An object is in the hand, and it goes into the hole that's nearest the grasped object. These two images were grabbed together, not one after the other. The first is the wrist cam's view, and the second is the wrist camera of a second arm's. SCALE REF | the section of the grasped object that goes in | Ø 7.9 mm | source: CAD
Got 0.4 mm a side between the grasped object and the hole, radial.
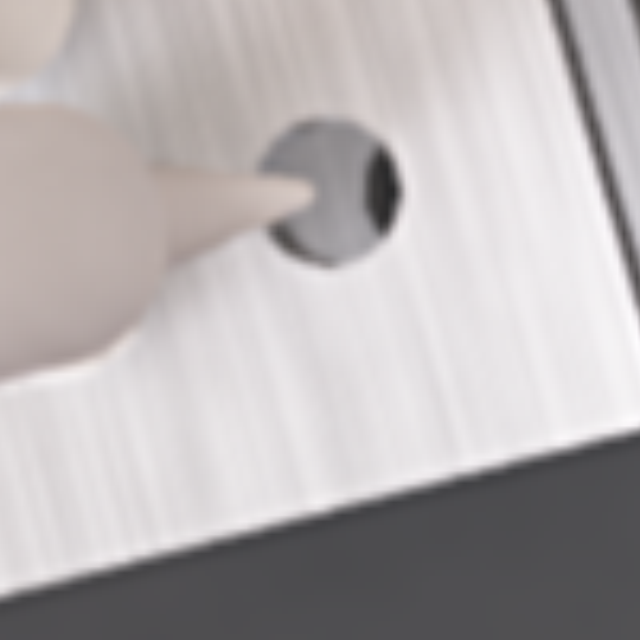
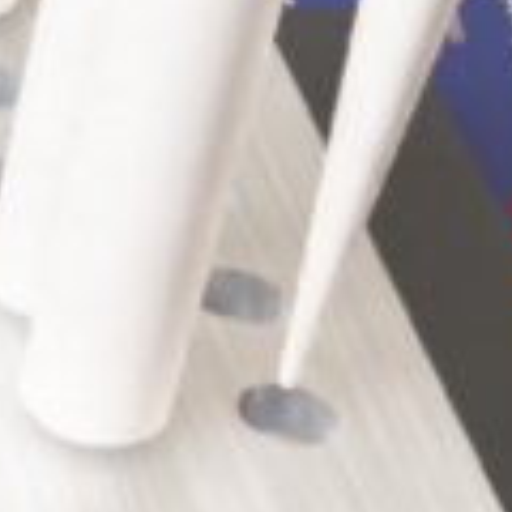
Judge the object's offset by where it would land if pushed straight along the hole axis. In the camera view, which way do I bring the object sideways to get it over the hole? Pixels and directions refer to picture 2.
To the right

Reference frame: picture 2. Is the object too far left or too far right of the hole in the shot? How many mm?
Left, 0.7 mm

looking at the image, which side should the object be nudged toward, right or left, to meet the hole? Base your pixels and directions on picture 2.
right

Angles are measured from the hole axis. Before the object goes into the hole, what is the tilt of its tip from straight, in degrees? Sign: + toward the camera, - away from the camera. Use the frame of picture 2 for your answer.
-2°
